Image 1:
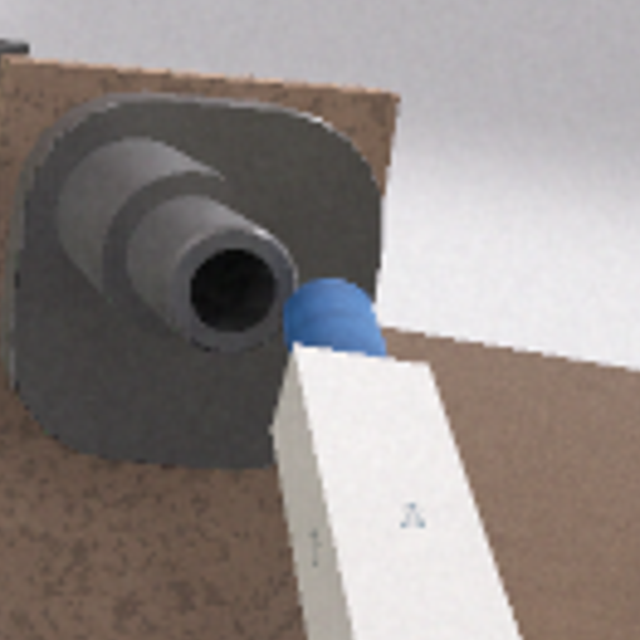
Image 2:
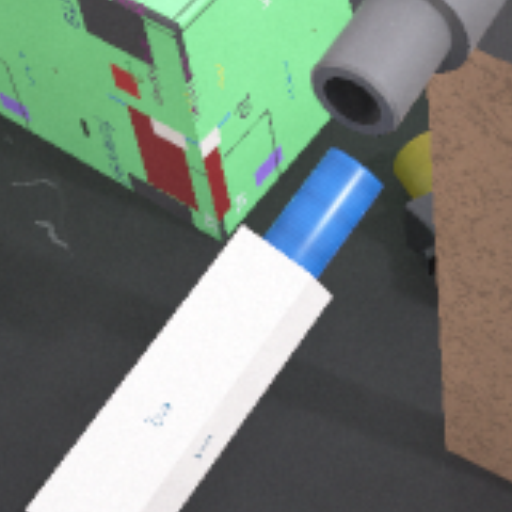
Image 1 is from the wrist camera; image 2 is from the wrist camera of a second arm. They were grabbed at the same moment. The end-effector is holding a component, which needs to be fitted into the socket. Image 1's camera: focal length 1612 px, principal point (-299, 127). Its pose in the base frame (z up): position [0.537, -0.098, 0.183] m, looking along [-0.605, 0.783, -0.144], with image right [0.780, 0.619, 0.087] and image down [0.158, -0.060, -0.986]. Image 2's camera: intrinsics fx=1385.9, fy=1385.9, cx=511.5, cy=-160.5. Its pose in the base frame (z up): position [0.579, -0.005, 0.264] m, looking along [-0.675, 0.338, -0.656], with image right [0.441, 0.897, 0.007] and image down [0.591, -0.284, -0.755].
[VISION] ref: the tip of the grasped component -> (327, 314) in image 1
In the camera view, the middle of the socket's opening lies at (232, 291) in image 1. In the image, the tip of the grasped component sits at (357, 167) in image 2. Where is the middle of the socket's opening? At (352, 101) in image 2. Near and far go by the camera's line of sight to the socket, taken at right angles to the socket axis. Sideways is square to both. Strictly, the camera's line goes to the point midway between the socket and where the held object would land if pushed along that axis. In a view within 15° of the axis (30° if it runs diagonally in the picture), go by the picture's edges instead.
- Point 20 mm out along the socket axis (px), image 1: (336, 370)
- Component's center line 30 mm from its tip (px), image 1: (401, 612)
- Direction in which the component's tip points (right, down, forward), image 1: [0.21, -0.43, 0.88]
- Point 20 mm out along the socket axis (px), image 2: (233, 267)
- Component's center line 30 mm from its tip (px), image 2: (139, 462)
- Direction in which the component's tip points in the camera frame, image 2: [0.57, -0.73, 0.37]
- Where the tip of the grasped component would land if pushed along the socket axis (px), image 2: (392, 115)
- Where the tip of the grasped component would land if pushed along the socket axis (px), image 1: (293, 291)
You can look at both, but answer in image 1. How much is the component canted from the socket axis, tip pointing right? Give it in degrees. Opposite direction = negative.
12
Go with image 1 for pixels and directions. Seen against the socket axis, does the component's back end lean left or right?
Left
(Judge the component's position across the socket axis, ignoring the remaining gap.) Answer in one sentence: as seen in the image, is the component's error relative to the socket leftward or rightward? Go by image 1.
Its error is rightward.
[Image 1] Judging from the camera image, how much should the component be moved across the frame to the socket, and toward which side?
4.5 mm toward the left
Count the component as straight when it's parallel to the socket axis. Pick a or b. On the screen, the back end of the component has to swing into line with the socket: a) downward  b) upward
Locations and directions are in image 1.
b
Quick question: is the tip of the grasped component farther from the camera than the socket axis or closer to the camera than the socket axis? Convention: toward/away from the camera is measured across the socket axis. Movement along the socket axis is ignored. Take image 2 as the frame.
Closer
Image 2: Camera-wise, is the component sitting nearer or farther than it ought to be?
nearer
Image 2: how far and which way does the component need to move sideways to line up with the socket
3.9 mm left
